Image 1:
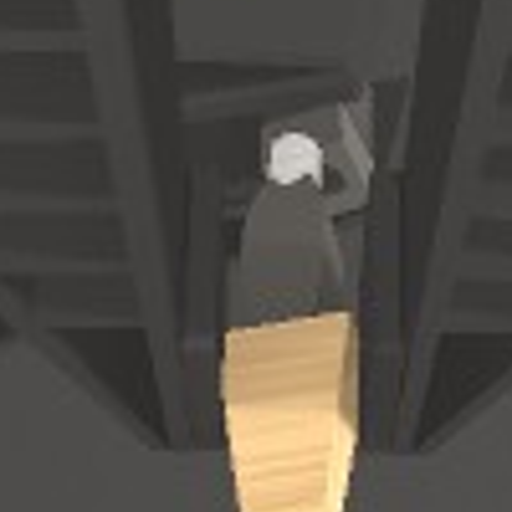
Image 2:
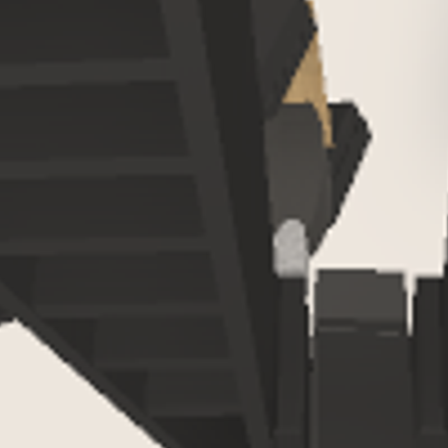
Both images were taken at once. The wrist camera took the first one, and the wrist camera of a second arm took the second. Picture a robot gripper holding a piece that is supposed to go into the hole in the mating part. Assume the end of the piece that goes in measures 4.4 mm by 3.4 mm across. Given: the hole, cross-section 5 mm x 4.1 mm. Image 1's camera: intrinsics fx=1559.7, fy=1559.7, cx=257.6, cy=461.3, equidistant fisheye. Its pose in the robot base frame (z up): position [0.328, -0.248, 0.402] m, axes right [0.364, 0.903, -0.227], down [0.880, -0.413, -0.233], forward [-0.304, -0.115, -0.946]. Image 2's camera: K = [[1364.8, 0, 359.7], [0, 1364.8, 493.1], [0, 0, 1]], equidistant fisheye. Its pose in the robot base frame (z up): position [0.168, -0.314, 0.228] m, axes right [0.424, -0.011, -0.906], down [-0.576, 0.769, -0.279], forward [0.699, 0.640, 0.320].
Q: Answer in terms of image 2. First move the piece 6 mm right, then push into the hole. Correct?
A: Not yet. Turn the piece 9.2° counterclockwise, as seen from its tail end. Then make that move, and slide it straight in.
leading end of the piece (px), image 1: (295, 152)
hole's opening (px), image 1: (318, 184)
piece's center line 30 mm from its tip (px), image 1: (291, 404)
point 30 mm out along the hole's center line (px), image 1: (318, 432)
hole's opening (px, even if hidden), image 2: (357, 299)
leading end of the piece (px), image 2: (293, 284)
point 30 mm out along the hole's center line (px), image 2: (353, 94)
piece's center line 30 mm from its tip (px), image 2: (297, 83)
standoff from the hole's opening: 2 mm
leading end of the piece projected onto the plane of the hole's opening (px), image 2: (292, 299)
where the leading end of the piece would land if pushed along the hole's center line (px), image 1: (295, 138)
